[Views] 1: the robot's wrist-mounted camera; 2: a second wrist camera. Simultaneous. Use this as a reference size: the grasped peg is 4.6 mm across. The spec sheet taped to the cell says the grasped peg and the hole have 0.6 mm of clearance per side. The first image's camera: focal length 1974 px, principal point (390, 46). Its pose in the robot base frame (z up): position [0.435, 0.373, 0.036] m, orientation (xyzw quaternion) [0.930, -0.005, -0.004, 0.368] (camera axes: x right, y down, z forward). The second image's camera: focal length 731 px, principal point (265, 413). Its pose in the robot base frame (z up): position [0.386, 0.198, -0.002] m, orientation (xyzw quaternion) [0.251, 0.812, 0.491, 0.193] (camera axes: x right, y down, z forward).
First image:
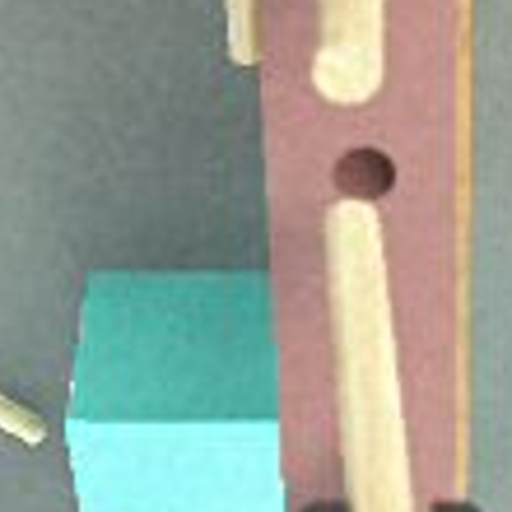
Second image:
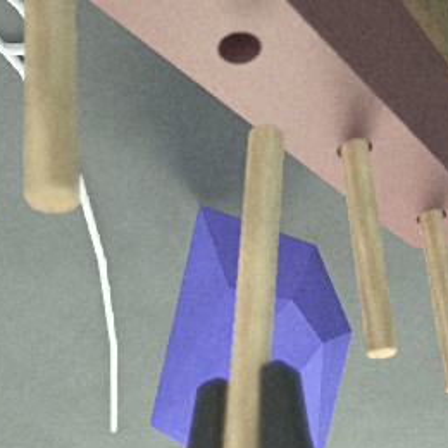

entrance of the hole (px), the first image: (364, 174)
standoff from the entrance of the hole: 11.8 mm
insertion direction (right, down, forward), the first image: [0.01, -0.48, 0.88]
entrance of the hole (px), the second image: (239, 48)
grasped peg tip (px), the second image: (266, 135)
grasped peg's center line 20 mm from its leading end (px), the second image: (256, 275)
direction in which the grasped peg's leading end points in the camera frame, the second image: [0.06, -0.95, 0.30]
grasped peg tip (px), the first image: (350, 219)
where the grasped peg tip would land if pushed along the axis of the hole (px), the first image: (353, 146)
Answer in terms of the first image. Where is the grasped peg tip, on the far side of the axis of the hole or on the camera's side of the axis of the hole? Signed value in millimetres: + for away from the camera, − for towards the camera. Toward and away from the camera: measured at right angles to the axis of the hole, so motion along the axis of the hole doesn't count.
-2.9
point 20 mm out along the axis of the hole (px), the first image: (360, 306)
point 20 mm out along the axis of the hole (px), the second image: (252, 185)
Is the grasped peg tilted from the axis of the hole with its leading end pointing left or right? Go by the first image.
left
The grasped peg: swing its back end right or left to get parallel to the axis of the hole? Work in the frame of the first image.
left
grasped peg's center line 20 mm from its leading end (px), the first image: (368, 392)
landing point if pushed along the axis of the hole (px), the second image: (258, 57)
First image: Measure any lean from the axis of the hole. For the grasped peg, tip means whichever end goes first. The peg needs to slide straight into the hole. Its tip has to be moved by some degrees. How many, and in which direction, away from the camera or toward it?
7 degrees, away from the camera.
